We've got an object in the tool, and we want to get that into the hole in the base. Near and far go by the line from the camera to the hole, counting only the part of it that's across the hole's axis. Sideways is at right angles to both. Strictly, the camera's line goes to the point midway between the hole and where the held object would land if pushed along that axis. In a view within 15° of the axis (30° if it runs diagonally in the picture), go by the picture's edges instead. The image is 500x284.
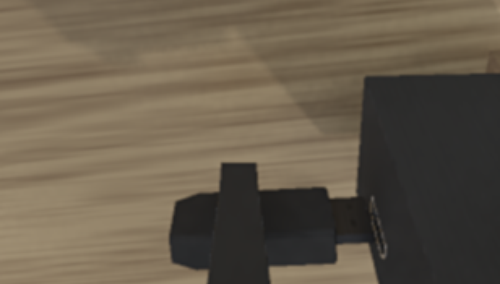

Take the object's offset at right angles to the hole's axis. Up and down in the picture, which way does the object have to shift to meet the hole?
Down

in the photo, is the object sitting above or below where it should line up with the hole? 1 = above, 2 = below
1
